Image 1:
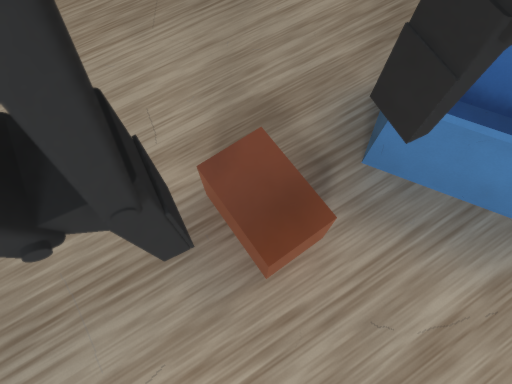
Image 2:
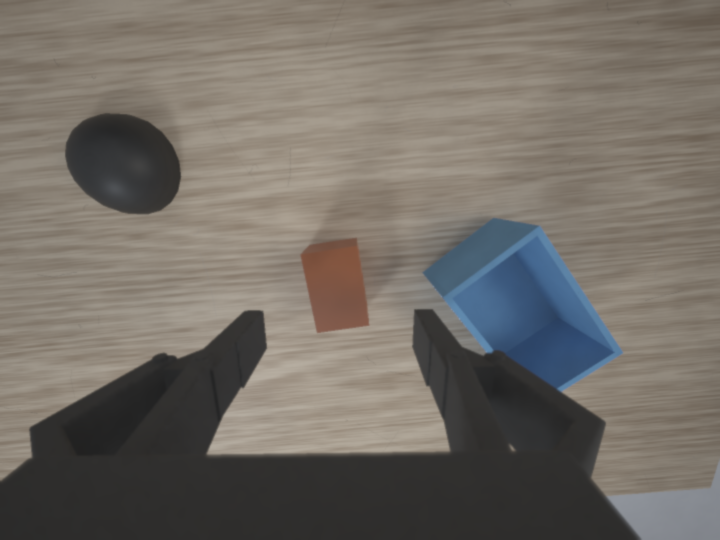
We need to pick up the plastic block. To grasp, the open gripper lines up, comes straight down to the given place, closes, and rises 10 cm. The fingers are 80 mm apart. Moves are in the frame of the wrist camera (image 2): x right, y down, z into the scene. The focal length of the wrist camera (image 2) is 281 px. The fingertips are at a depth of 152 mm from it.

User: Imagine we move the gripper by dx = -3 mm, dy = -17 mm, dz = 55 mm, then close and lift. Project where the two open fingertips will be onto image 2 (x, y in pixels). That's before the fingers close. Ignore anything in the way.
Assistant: [286, 290] and [394, 289]

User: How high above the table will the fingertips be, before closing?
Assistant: 15 mm

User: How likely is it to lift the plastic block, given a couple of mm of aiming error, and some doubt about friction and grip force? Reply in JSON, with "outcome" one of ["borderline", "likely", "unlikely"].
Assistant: {"outcome": "likely"}

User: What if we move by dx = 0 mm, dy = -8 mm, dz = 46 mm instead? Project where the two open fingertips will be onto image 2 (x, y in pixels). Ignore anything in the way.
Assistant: [287, 305] and [400, 304]

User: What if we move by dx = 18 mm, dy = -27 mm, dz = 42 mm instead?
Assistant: [311, 278] and [427, 277]

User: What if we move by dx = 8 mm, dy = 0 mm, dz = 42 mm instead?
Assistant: [296, 316] and [412, 315]

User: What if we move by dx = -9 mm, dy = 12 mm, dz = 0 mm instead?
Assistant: [248, 351] and [395, 350]
